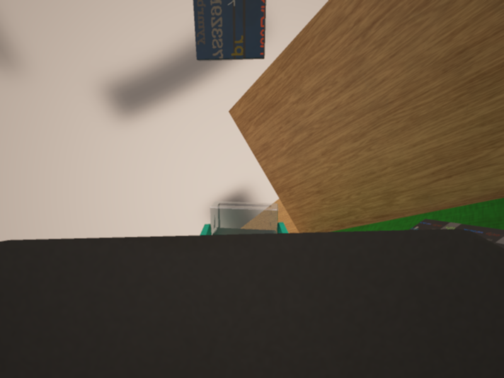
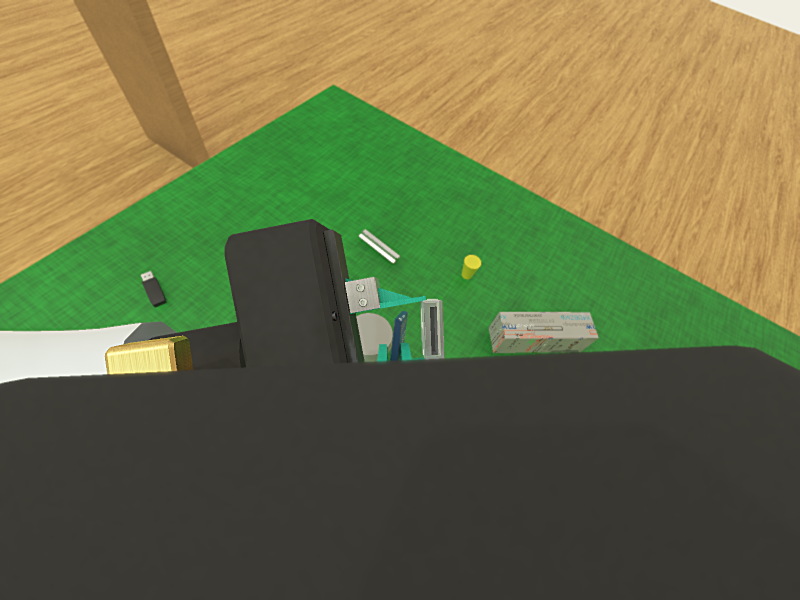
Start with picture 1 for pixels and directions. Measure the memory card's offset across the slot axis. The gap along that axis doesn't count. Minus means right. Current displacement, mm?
6 mm
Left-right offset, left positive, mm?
6 mm
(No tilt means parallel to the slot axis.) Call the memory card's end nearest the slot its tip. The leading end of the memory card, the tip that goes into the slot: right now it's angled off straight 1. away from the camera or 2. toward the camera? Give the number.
1
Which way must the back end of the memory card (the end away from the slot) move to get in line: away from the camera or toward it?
Away from the camera
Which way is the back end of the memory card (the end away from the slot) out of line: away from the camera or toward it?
Toward it
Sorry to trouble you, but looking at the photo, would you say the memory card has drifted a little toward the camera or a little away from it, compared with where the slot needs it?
toward
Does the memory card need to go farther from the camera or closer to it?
Farther from the camera, by 18 mm.
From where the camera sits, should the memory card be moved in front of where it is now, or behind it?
behind
